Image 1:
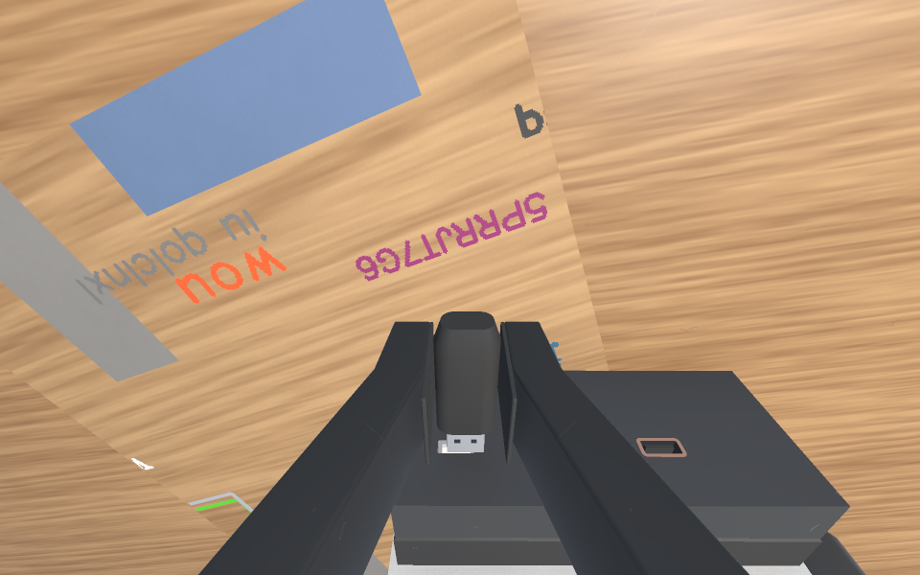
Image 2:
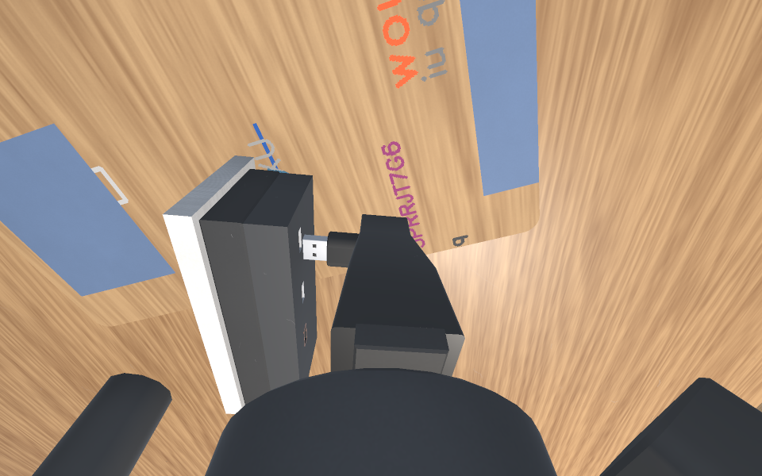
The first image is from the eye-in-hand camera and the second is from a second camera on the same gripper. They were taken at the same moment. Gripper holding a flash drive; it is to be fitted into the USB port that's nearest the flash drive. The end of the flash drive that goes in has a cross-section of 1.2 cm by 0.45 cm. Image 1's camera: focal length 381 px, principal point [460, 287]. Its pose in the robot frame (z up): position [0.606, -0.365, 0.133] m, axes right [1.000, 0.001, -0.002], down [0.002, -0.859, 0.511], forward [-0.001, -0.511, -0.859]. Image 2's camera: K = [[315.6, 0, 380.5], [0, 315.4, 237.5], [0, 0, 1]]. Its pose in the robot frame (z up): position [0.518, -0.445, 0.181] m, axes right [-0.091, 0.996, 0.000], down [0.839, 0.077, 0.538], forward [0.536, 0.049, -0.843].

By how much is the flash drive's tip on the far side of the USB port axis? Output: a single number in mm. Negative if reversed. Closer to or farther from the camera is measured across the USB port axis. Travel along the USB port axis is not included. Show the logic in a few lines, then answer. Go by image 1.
Image 1: tip at [465, 446], USB port at [456, 446]
Image 2: tip at [303, 246], USB port at [300, 240]
Let g be the gap along the axis, d the offset away from image 1's camera, and s the offset to the right in image 1
s ≈ 2.9 mm
In image 1 it looks 0.0 mm out along the axis: 0.6 g + 0.8 d - 0.01 s = 0.0
In image 2 it looks 1.9 mm out along the axis: 0.98 g + 0.17 d + 0.11 s = 1.9
Solving: g = 1.8 mm, d = -1.3 mm
So: -1.3
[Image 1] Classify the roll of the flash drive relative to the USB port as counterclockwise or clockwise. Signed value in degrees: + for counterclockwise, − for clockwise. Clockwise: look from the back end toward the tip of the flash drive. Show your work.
Across its tip, its midline runs from [447, 446] to [483, 446]
Matched to the USB port, that would run from [447, 446] to [483, 446]
So it's rolled about 0°
So: 0
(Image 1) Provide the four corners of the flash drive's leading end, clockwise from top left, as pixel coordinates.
[447, 440], [483, 440], [483, 452], [446, 452]
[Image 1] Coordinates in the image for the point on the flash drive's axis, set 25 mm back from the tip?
[466, 392]
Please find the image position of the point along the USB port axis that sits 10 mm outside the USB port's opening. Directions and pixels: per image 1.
[456, 426]
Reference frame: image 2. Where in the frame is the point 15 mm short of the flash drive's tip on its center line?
[334, 249]
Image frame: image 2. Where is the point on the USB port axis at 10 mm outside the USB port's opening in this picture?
[320, 241]
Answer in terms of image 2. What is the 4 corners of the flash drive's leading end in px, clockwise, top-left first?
[304, 234], [305, 254], [303, 259], [302, 239]
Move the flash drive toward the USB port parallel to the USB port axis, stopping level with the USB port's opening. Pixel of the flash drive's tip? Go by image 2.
[299, 246]
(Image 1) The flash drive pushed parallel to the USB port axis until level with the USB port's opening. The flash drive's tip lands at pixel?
[465, 450]
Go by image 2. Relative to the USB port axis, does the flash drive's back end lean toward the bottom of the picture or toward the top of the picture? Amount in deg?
0°
